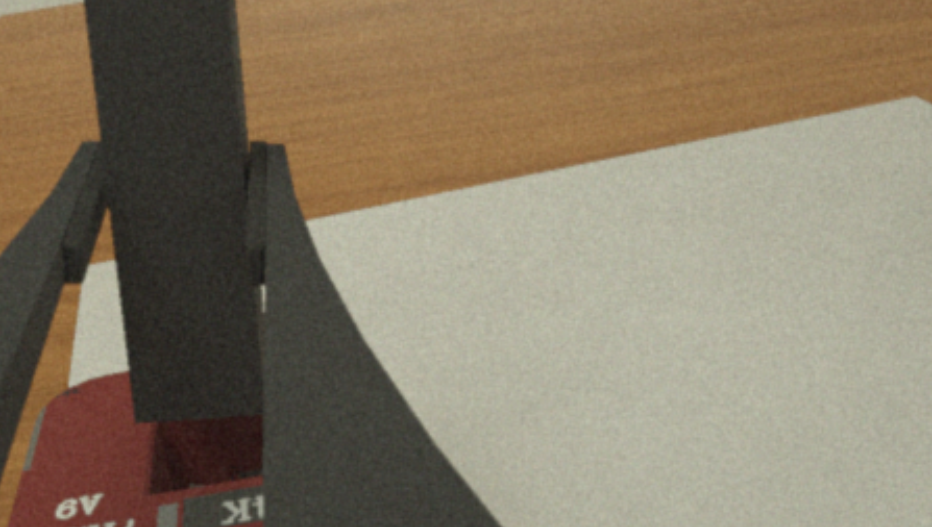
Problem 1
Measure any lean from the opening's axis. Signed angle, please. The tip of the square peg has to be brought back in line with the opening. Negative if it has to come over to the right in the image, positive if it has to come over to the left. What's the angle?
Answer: -6°
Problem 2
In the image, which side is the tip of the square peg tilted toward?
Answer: Left
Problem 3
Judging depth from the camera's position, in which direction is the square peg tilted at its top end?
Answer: Away from the camera's position
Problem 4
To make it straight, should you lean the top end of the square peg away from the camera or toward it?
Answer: toward
